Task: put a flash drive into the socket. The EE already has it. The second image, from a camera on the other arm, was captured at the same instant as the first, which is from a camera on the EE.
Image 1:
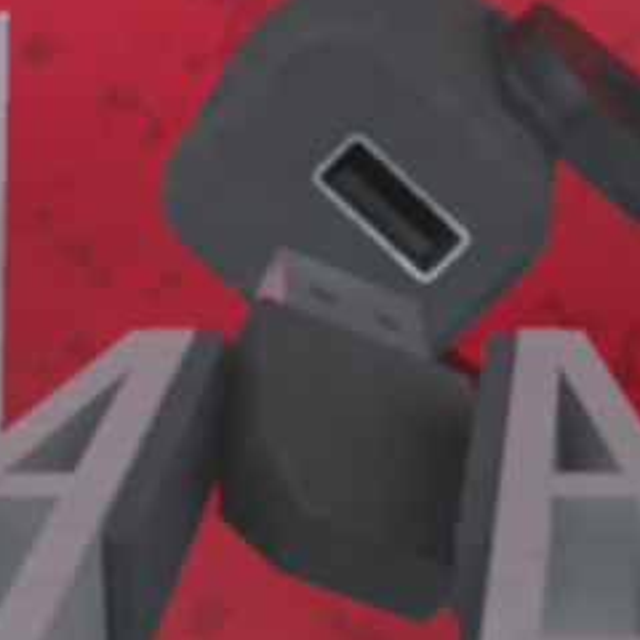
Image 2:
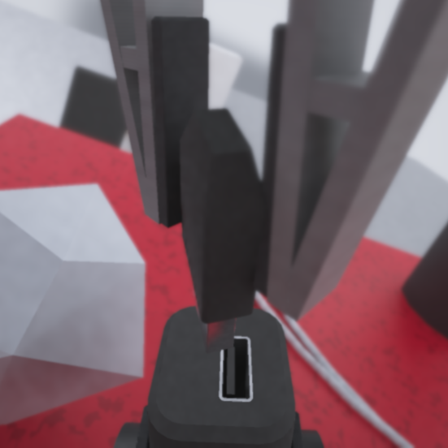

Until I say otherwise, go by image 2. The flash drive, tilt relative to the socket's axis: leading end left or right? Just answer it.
Left

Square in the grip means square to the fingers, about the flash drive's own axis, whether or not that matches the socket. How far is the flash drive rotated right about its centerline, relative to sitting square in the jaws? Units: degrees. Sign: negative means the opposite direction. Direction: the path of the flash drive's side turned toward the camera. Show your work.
Across its leading end, its midline runs from (198, 320) to (224, 315)
Square in the fingers, that would run from (201, 325) to (221, 310)
So it's rolled about 29° left
So: -29

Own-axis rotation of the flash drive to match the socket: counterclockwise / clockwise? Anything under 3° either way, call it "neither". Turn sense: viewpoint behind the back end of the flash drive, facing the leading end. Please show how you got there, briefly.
Across its leading end, its midline runs from (198, 320) to (224, 315)
Matched to the socket, that would run from (198, 317) to (224, 318)
So it's rolled about 17° counterclockwise
So: Clockwise

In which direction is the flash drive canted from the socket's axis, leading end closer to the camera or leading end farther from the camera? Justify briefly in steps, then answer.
If it were straight, the flash drive would be seen about 45° from end-on
It's seen about 34° from end-on
Its back end leans 45 - 34 = 11° closer to the camera, so its leading end points farther from the camera
So: Farther

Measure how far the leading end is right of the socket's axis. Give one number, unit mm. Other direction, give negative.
-4.6

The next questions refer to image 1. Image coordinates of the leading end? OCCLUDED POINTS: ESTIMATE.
(338, 297)

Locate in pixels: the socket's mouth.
(391, 208)

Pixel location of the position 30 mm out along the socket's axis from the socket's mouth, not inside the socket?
(350, 347)

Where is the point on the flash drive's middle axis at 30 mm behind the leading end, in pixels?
(359, 509)

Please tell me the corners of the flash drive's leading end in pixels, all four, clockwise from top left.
(280, 245), (420, 302), (394, 349), (254, 293)

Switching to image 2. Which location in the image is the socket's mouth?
(235, 366)

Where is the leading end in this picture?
(211, 317)

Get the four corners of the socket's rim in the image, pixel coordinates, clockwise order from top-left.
(223, 337), (247, 338), (250, 399), (221, 398)

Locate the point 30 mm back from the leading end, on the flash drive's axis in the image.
(218, 176)

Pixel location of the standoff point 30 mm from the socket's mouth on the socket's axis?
(243, 225)

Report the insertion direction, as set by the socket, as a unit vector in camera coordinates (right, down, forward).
[-0.03, 0.93, 0.36]

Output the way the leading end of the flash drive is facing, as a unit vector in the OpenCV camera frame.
[-0.05, 0.84, 0.54]

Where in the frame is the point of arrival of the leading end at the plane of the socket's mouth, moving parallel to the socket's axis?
(210, 366)

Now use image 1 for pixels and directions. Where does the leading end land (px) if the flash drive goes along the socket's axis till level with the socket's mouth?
(354, 247)
